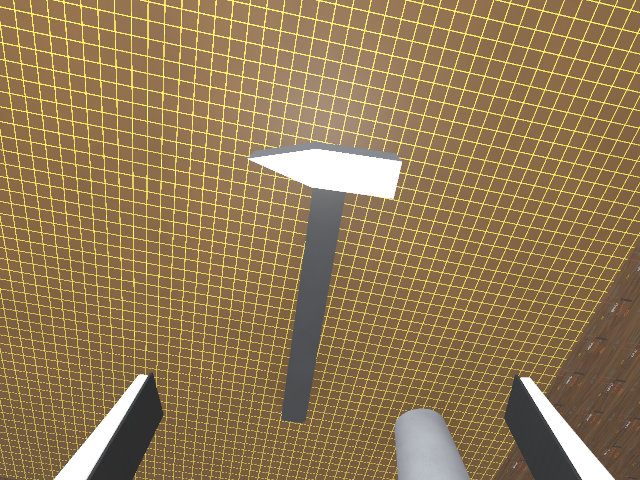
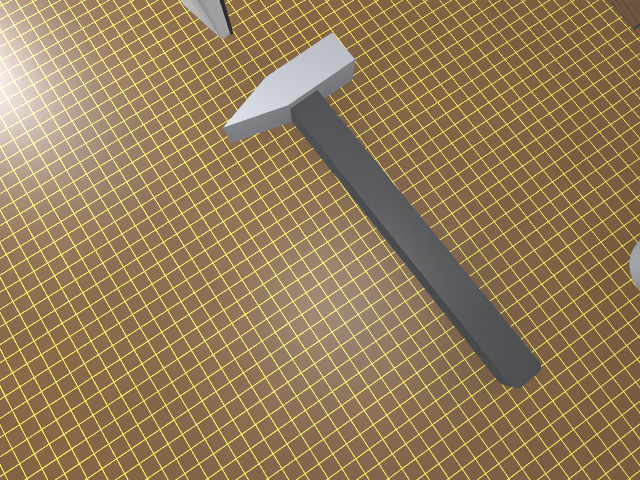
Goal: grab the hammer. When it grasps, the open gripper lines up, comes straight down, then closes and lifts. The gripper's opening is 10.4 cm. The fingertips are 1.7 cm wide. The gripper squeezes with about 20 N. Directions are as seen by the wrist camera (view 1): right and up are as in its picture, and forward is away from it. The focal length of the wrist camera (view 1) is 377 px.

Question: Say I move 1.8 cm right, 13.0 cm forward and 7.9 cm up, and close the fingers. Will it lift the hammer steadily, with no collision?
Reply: Yes.
